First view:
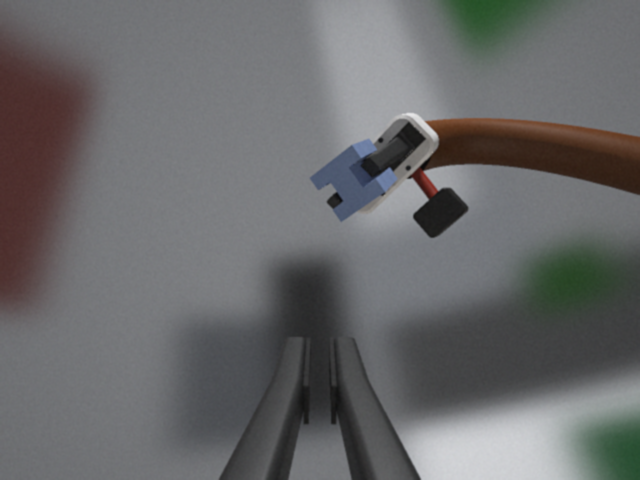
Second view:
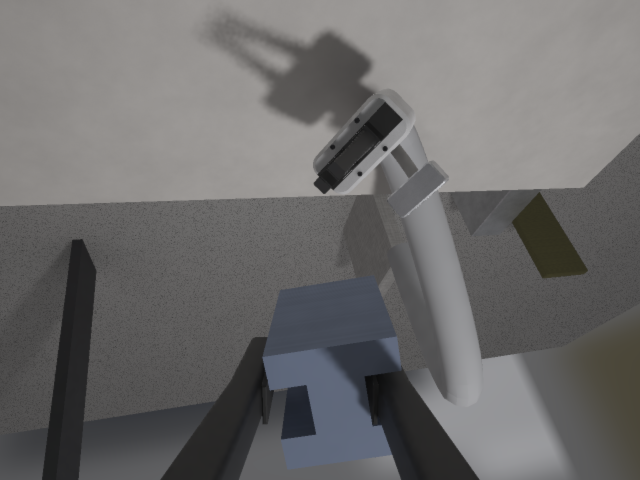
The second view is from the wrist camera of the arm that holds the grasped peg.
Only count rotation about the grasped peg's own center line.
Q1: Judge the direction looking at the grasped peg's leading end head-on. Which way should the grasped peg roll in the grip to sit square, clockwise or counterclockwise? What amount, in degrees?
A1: counterclockwise, 10 degrees

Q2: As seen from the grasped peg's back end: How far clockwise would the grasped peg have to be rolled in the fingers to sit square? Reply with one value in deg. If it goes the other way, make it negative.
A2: 10
